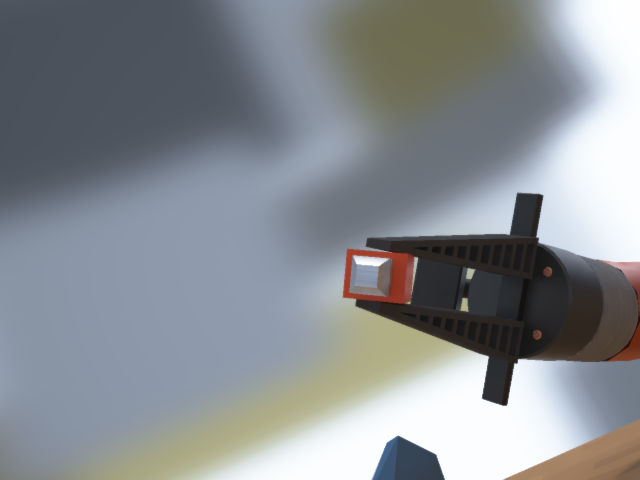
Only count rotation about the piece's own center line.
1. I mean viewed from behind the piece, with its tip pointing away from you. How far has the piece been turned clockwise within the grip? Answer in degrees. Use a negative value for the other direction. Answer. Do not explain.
5
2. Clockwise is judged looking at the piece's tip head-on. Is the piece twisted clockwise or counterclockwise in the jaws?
counterclockwise
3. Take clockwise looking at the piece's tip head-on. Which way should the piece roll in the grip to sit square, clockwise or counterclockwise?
clockwise
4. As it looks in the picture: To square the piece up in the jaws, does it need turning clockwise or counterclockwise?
clockwise
